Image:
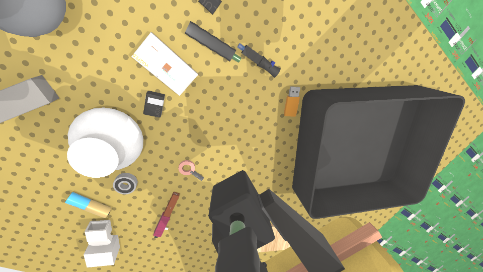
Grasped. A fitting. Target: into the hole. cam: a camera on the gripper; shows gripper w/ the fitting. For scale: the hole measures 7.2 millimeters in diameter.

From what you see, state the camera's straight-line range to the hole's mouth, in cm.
11.2 cm
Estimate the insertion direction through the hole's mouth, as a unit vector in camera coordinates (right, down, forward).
[-0.06, -0.20, 0.98]
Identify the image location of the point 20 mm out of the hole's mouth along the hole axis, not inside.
(238, 249)
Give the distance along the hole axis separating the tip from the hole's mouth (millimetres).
8.9
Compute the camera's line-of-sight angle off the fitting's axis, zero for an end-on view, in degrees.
31
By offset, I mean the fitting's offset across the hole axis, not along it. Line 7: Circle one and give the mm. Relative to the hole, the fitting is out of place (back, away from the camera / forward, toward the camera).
Forward, toward the camera, 2.1 mm
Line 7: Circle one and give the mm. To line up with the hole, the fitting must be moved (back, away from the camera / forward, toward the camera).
Back, away from the camera, 2.1 mm
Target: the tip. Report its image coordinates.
(237, 227)
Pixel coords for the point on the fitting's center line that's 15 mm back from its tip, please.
(237, 250)
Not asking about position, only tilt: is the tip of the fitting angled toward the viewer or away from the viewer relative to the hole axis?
Away
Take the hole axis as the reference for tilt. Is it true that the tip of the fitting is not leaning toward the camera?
Yes
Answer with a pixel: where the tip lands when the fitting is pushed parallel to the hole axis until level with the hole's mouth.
(236, 215)
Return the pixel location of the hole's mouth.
(236, 219)
